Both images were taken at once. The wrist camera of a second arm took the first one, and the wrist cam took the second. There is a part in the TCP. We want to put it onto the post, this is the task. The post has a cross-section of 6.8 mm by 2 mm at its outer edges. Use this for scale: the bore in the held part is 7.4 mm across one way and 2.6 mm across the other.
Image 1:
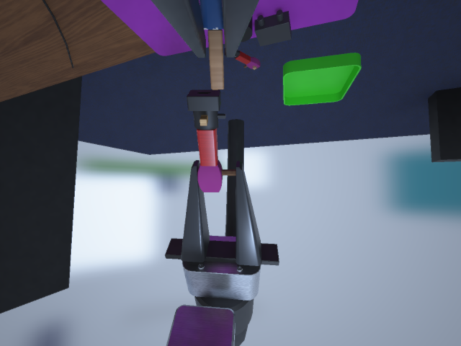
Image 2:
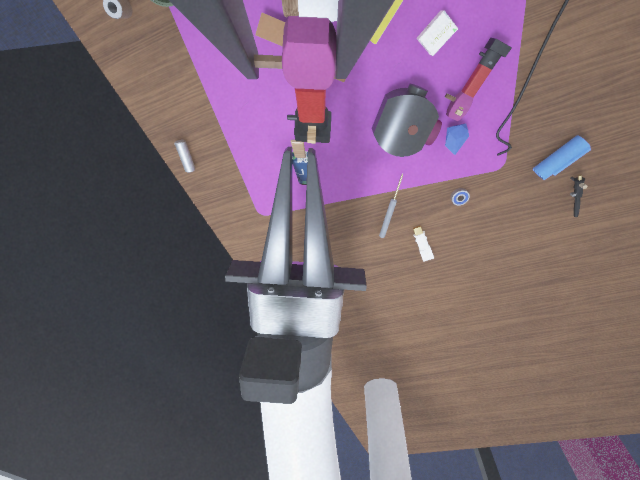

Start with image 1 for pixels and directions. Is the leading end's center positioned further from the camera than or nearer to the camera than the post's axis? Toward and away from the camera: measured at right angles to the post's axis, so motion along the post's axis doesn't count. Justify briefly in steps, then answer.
Image 1: leading end at (204, 92), post at (217, 89)
Image 2: leading end at (313, 130), post at (297, 141)
Let g be the gap along the axis, d the offset away from image 1's camera, and s the offset to the right in image 1
s ≈ -7.5 mm
In image 1 it looks 1.6 mm out along the axis: 0.97 g - 0.23 d - 0.01 s = 1.6
In image 2 it looks 3.5 mm out along the axis: 0.34 g + 0.87 d + 0.36 s = 3.5
Solving: g = 3.0 mm, d = 6.0 mm
Answer: further

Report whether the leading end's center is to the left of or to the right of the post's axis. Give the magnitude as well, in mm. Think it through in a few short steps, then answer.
Leading end at (204, 92), post at (217, 89)
Gap along the axis ≈ 3.0 mm
Pushed straight on, it lands at (203, 87)
Its miss has a component of 14.0 px to the left
Scale that way ≈ 1.86 px/mm
Offset = 14.0 / 1.86 = 7.5 mm
Answer: left, 7.5 mm

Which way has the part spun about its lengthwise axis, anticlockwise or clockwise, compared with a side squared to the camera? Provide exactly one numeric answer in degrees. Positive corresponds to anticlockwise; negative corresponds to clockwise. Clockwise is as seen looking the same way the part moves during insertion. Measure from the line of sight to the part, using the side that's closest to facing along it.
9

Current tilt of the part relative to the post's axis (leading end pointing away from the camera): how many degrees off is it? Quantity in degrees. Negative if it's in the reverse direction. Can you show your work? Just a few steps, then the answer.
Leading end at (204, 92)
50 mm back along its center line: (209, 167)
If it were straight, that would be at (210, 168)
The difference has a component of 0.8 px further from the camera
At about 0.79 px/mm, that's 0.8 / 0.79 = 1.0 mm
Its tail end leans asin(1.0 / 50) = 1° that way, so its leading end points nearer to the camera
Answer: -1
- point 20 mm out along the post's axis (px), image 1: (219, 125)
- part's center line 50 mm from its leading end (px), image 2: (310, 71)
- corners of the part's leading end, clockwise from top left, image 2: (296, 116), (331, 118), (329, 143), (295, 141)
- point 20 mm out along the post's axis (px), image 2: (293, 125)
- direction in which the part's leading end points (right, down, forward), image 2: [0.00, 0.05, 1.00]
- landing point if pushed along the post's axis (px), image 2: (313, 132)

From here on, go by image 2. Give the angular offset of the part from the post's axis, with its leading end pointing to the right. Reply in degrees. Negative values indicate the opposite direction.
0
